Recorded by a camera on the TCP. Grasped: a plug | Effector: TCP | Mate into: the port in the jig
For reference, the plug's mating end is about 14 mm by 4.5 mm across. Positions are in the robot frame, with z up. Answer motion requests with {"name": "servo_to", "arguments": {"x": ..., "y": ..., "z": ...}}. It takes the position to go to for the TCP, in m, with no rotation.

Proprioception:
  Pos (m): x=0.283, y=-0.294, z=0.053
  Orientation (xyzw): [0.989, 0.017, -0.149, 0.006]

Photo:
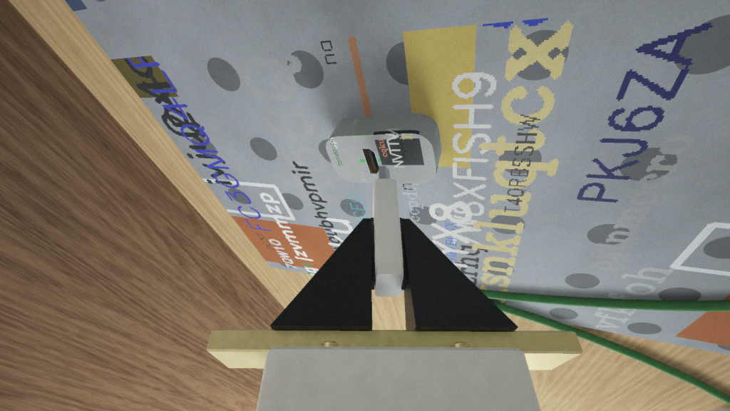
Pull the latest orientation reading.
[0.989, 0.017, -0.149, 0.006]
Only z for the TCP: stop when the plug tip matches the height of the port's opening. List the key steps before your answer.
Now at x=0.283, y=-0.294, z=0.053
Move by x=0.000, y=0.000, z=-0.008
x: 0.283 + 0.000 = 0.283
y: -0.294 + 0.000 = -0.294
z: 0.053 - 0.008 = 0.045
Final answer: {"name": "servo_to", "arguments": {"x": 0.283, "y": -0.294, "z": 0.045}}
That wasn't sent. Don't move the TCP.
{"name": "servo_to", "arguments": {"x": 0.283, "y": -0.294, "z": 0.053}}
